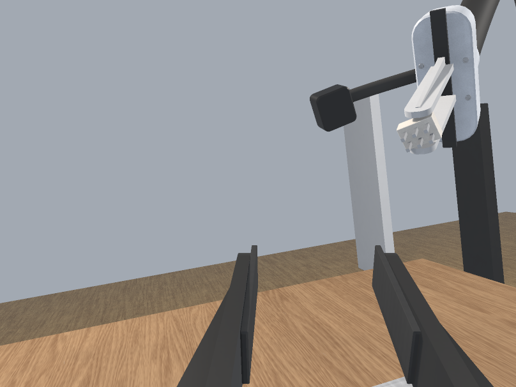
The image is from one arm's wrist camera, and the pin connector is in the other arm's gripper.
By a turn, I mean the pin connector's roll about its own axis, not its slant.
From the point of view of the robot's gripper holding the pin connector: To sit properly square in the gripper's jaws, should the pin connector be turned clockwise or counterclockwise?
counterclockwise
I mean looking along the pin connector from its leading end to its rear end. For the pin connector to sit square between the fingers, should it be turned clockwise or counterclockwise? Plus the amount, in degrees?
clockwise, 17 deg
